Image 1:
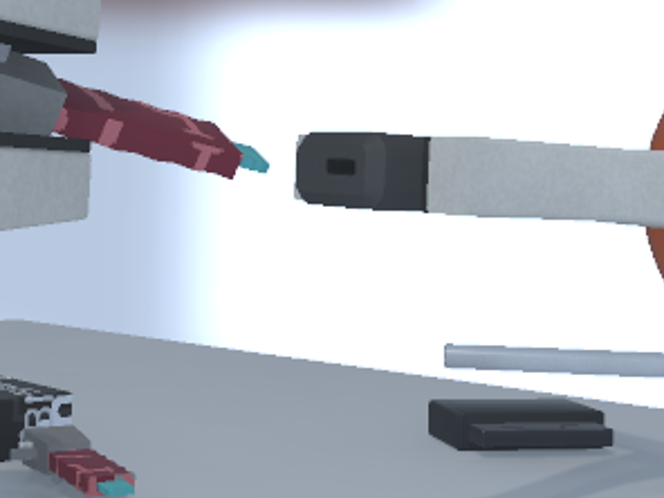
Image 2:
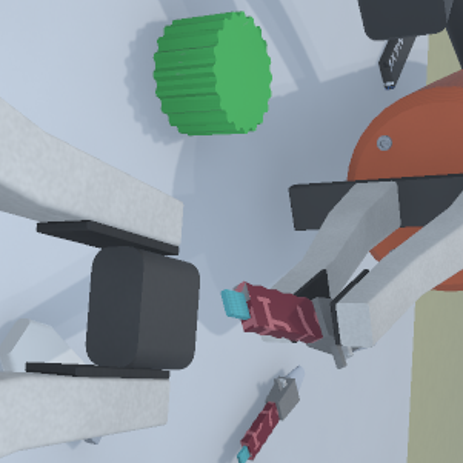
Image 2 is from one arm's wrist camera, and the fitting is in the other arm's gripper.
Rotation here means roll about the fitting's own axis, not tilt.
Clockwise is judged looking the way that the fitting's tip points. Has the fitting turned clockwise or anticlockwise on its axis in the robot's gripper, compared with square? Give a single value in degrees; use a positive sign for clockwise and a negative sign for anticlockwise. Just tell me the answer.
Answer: 25
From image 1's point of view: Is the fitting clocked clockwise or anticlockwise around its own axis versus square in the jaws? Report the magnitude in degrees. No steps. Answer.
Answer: Clockwise, 25°
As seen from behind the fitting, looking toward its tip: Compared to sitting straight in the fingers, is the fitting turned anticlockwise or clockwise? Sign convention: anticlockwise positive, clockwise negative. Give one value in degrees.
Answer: -25
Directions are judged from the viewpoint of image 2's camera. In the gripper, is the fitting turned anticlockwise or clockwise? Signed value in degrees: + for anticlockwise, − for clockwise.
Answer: 25
